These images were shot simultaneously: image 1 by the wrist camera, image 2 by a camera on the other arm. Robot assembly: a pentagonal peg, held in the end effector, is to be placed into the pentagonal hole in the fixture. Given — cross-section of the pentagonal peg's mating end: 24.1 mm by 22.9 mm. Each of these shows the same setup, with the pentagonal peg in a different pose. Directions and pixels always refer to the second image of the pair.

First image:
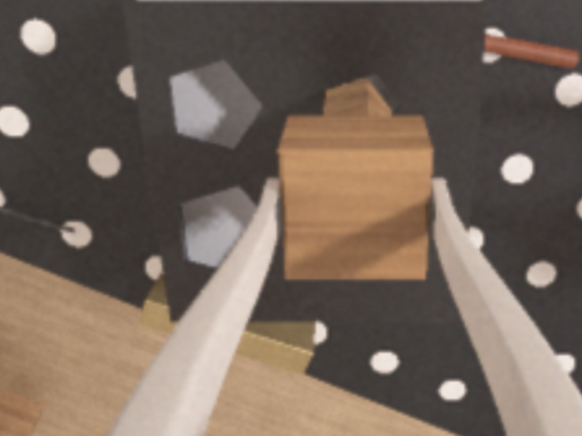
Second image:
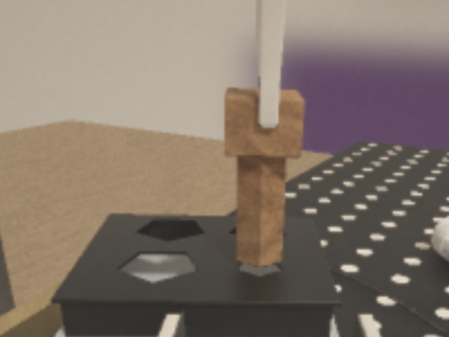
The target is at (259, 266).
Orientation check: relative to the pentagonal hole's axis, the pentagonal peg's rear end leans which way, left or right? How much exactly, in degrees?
0°
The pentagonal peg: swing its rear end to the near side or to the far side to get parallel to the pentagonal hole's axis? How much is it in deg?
0°
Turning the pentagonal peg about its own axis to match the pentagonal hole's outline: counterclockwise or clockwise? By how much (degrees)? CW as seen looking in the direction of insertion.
0°
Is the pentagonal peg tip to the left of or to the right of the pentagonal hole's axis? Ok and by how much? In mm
Left, 0.3 mm
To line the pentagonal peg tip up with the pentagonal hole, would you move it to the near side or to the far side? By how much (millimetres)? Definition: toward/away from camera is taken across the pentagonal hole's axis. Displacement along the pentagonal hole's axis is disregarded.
Near side, 3.4 mm
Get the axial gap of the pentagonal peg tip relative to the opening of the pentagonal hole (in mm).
2.3 mm

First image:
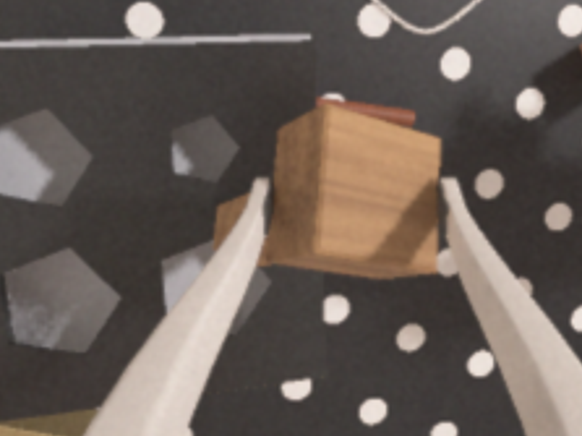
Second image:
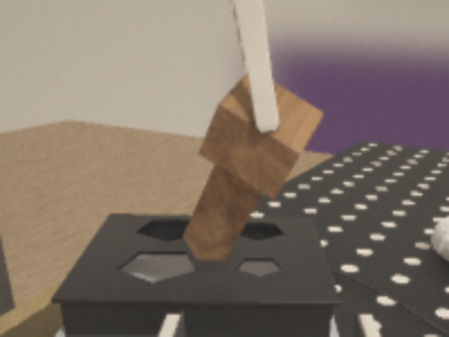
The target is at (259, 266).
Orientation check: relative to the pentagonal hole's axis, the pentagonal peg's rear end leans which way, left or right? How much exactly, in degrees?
Right, 21°
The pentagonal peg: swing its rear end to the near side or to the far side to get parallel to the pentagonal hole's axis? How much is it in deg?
Far side, 25°
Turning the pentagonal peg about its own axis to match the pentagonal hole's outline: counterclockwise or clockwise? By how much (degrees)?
Counterclockwise, 16°
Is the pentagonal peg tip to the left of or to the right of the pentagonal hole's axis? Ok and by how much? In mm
Left, 27.3 mm
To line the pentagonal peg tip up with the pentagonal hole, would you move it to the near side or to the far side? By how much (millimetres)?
Far side, 11.0 mm
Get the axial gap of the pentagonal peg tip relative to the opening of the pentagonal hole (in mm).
15.7 mm

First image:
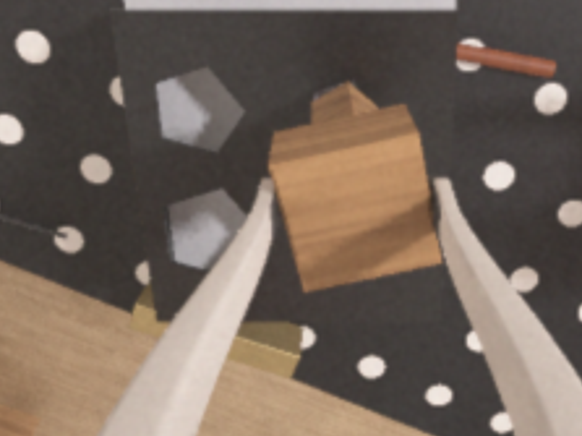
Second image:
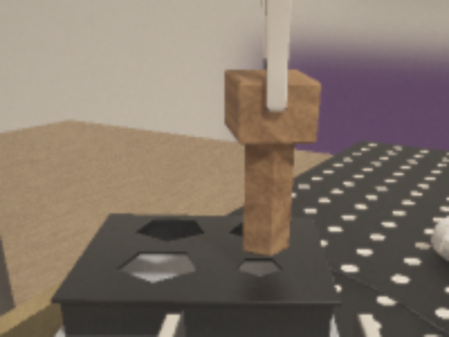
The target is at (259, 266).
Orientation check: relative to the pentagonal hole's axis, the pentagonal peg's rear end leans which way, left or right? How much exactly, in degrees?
0°
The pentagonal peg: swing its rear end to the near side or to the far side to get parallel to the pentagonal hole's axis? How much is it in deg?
Far side, 3°
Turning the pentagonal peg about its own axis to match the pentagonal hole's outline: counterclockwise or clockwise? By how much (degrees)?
Clockwise, 12°
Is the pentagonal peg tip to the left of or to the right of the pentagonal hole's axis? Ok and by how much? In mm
Right, 2.4 mm
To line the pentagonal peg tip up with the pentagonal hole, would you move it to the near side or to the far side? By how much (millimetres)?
Far side, 0.6 mm
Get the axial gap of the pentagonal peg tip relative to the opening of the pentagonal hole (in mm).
11.0 mm

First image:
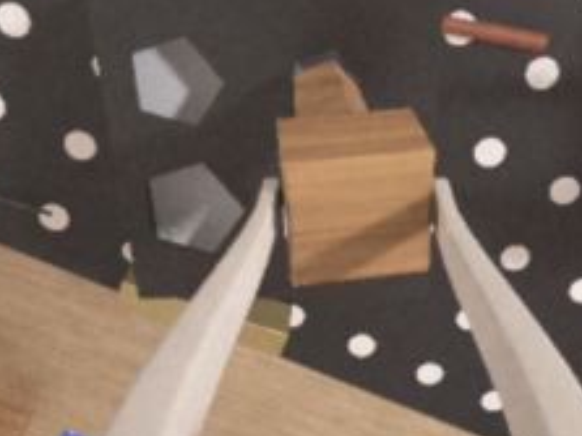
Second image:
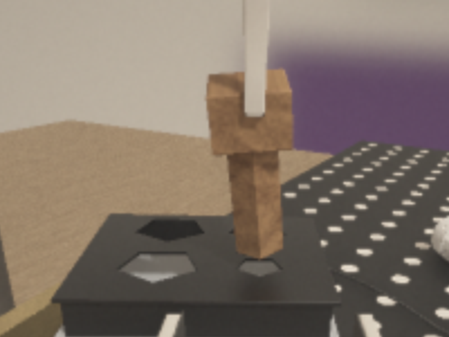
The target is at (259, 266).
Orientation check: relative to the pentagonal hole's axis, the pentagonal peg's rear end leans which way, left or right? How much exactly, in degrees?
Left, 5°
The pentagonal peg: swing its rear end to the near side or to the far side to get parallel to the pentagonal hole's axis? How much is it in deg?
Far side, 9°
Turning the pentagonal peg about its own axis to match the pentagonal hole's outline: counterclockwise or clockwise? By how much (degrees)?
Clockwise, 1°
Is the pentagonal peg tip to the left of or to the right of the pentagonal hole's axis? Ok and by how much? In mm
0.0 mm
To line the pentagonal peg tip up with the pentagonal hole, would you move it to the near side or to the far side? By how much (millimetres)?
0.0 mm
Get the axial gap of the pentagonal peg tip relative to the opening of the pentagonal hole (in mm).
10.2 mm
